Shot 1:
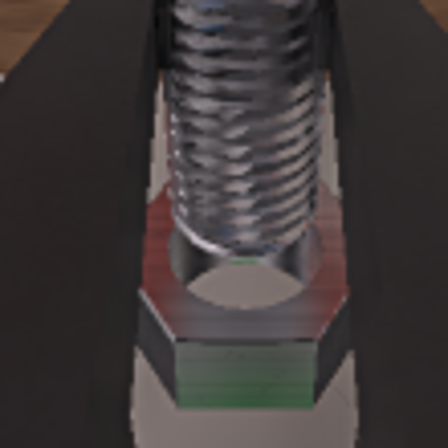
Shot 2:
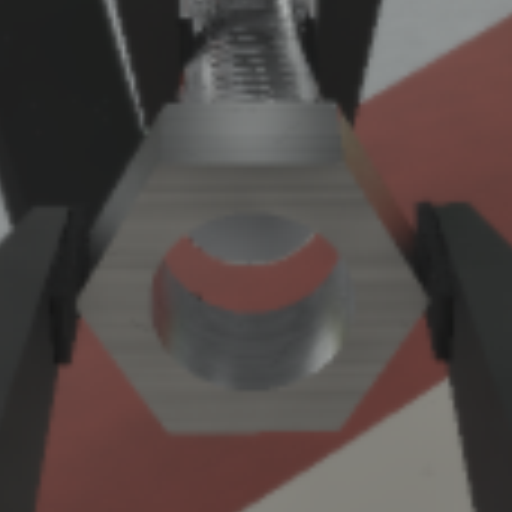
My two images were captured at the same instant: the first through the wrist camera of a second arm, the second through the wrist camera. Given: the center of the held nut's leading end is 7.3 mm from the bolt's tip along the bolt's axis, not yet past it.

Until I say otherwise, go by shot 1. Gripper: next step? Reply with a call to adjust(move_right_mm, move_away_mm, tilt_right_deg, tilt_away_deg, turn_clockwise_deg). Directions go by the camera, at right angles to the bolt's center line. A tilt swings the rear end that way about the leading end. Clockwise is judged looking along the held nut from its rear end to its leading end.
adjust(-0.1, 0.0, 0, 0, 0)
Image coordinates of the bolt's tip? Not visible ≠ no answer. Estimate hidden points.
(244, 205)
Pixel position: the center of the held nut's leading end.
(245, 247)
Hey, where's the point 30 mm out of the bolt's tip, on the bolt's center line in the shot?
(244, 361)
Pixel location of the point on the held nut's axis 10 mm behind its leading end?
(245, 301)
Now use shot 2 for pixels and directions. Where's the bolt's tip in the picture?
(249, 197)
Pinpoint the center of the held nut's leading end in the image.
(251, 231)
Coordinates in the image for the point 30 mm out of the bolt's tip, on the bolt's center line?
(250, 362)
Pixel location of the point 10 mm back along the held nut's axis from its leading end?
(252, 284)
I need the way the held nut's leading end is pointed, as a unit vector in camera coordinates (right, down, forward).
[-0.01, -0.30, 0.95]
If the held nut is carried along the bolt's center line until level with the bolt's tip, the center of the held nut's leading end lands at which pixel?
(251, 197)
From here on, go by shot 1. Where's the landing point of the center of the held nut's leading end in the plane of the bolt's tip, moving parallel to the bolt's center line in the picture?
(245, 205)
